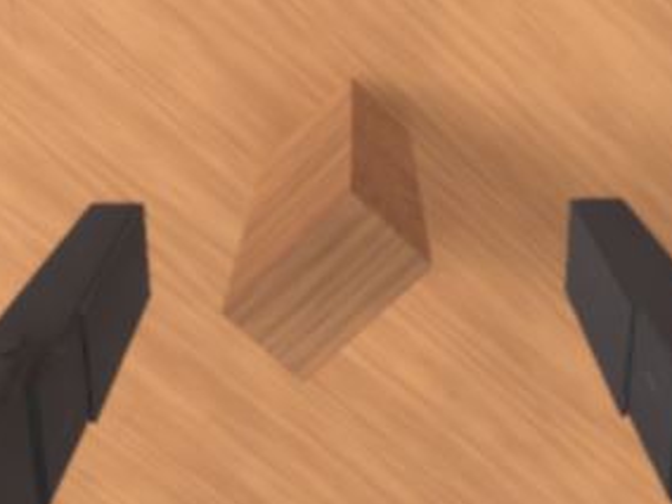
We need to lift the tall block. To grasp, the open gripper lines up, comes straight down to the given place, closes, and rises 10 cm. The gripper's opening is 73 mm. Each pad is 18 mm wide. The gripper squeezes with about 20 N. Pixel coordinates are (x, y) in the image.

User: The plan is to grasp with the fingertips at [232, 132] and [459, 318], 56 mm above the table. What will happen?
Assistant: It's held firmly, and lifts cleanly.
